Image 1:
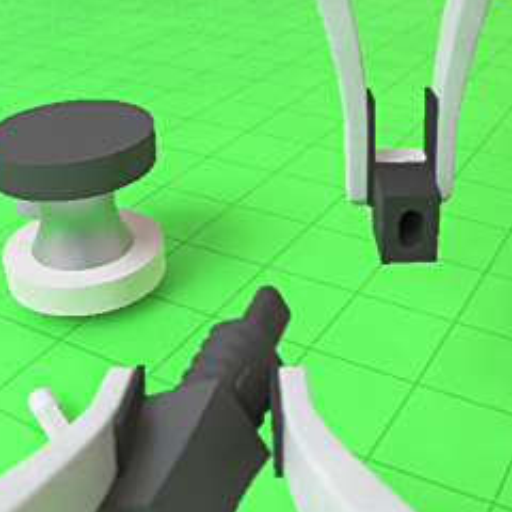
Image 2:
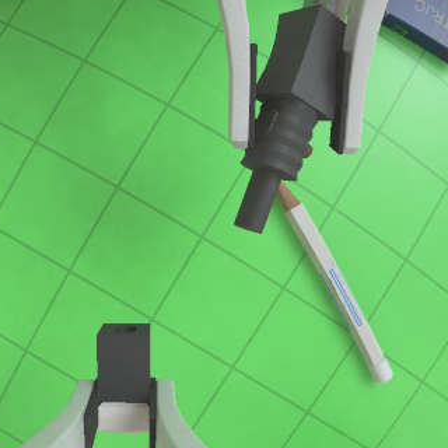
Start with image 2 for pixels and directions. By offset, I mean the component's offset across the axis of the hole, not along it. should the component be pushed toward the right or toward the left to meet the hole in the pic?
toward the left
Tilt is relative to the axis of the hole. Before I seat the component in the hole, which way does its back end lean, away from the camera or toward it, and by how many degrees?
Away from the camera, by 2 degrees.
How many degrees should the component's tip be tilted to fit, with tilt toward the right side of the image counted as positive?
20°
